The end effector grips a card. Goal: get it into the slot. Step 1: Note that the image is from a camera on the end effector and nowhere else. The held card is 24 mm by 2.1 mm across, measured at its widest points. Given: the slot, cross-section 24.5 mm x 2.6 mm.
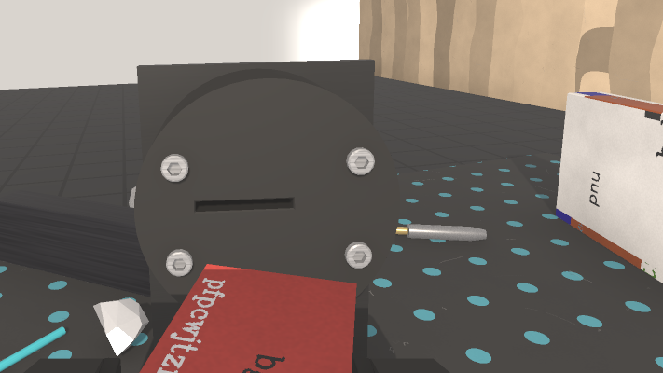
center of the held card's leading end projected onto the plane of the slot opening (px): (256, 188)
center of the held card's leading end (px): (279, 278)
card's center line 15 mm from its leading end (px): (259, 338)
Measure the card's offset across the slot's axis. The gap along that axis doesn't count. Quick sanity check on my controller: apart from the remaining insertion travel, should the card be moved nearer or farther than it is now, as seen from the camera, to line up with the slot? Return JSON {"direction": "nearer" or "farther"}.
{"direction": "farther"}
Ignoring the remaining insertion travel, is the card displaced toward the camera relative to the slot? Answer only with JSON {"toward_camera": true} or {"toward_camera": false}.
{"toward_camera": true}
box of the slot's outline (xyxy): [195, 198, 293, 212]
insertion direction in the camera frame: [-0.04, -0.18, 0.98]
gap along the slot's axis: 45 mm
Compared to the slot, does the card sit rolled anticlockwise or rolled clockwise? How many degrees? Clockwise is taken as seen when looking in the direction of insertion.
1.4° clockwise
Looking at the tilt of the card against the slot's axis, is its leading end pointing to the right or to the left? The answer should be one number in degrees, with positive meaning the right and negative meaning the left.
17.5
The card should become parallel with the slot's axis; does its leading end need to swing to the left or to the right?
left
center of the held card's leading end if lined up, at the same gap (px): (261, 303)
